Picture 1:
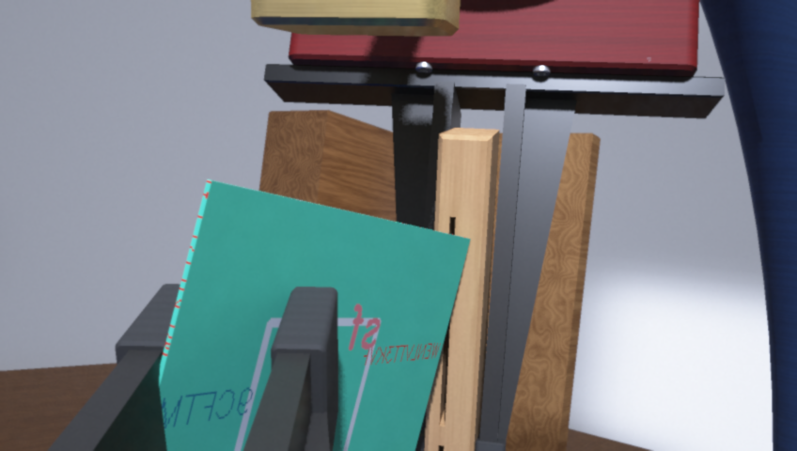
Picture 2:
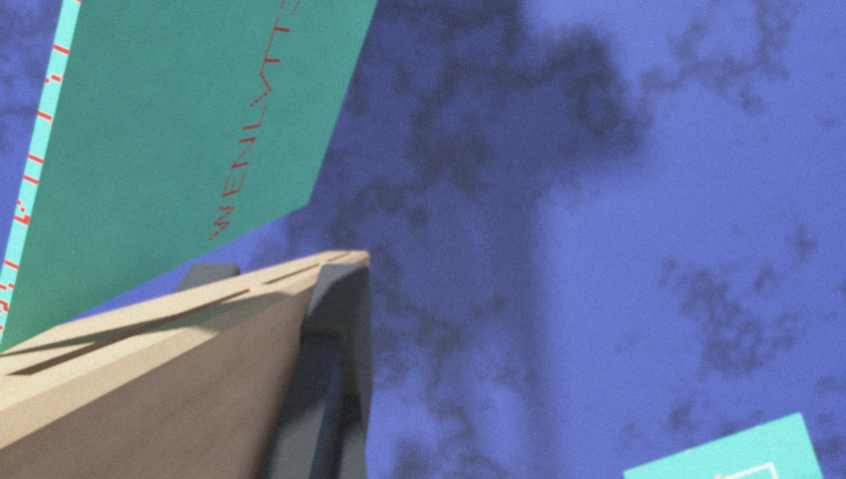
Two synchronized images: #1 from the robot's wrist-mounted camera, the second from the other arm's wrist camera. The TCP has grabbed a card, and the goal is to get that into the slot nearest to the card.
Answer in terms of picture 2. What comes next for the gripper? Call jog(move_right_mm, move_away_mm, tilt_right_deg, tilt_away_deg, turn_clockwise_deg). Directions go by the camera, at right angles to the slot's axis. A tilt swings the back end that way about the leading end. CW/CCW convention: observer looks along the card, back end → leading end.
jog(-1.8, -3.4, -15, 21, -9)
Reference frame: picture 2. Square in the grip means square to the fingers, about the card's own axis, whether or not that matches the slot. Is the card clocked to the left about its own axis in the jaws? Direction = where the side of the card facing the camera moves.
yes
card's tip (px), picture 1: [441, 345]
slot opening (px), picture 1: [447, 324]
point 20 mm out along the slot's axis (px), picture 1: [436, 352]
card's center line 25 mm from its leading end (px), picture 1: [387, 350]
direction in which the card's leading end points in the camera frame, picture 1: [0.50, 0.11, 0.86]
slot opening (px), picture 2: [184, 313]
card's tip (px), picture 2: [204, 251]
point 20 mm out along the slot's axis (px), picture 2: [183, 88]
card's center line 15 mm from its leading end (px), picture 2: [251, 100]
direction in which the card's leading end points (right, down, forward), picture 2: [-0.35, 0.90, 0.27]
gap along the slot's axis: 5.4 mm
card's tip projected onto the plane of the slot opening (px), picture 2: [204, 309]
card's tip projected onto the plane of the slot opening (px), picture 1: [443, 338]
